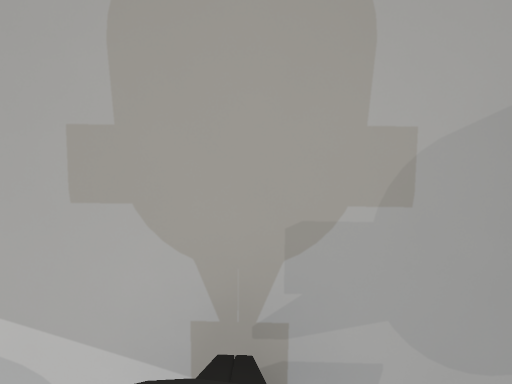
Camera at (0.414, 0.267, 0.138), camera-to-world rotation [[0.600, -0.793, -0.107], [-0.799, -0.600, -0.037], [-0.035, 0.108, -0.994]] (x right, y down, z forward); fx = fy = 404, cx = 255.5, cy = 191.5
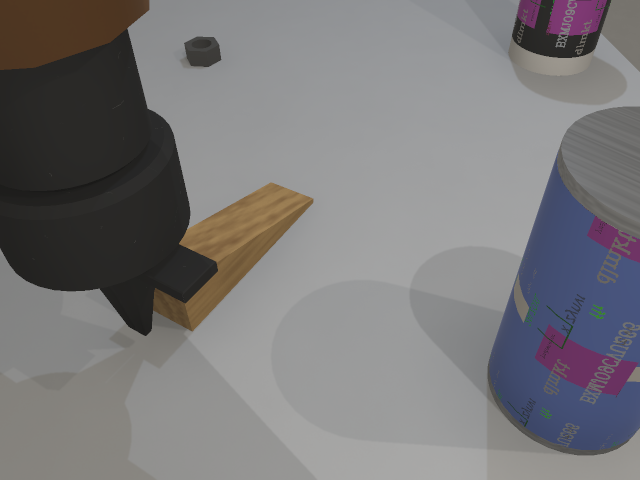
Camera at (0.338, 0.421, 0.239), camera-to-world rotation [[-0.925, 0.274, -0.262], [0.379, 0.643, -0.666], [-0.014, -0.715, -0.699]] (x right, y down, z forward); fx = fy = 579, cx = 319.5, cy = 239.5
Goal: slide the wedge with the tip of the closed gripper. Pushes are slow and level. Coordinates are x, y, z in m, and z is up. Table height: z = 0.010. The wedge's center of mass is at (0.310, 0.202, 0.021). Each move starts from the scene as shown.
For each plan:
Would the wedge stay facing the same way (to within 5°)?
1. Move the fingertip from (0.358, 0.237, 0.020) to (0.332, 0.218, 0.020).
Yes.
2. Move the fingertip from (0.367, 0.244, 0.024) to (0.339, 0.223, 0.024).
Yes.
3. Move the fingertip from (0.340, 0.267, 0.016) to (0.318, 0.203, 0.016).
No.
